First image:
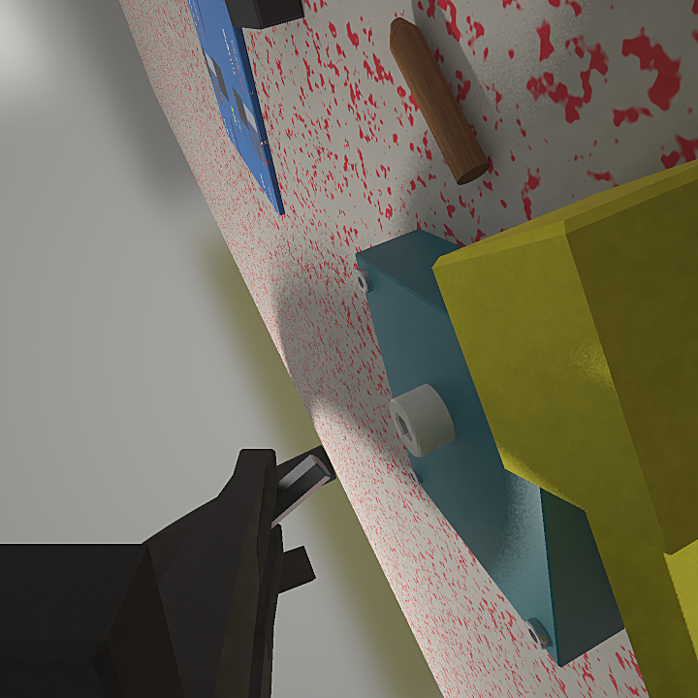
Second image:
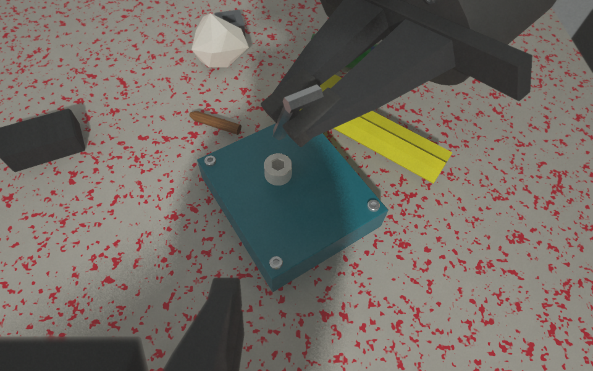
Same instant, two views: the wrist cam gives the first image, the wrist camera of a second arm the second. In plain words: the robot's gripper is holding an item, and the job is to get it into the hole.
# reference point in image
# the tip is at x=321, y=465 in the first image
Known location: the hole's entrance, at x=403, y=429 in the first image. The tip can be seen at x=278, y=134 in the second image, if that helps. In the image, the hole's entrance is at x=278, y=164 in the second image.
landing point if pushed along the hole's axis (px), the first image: x=405, y=425
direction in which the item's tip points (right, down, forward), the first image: [0.76, -0.65, 0.01]
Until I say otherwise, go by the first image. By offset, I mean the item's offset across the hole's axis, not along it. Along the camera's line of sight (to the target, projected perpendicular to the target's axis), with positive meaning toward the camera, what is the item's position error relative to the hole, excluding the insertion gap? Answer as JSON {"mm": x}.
{"mm": 2.9}
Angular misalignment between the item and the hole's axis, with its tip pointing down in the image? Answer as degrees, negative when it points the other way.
-15
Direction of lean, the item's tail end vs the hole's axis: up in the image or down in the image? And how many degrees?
down, 15°
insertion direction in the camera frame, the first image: [0.90, -0.39, 0.20]
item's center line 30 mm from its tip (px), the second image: x=292, y=106
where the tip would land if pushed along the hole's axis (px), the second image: x=279, y=159
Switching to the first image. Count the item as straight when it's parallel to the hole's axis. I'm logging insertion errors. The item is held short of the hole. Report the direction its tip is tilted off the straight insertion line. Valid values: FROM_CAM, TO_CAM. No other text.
TO_CAM
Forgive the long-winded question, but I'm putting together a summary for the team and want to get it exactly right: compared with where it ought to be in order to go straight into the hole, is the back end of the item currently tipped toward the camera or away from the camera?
Away
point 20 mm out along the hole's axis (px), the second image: x=277, y=139
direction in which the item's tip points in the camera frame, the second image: [-0.22, 0.25, 0.94]
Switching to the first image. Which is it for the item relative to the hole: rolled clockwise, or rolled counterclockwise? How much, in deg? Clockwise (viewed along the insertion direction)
clockwise, 2°
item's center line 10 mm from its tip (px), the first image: x=285, y=496
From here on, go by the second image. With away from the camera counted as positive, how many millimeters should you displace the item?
-2.9 mm
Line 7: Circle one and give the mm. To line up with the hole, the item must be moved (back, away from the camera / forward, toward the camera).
Forward, toward the camera, 2.9 mm
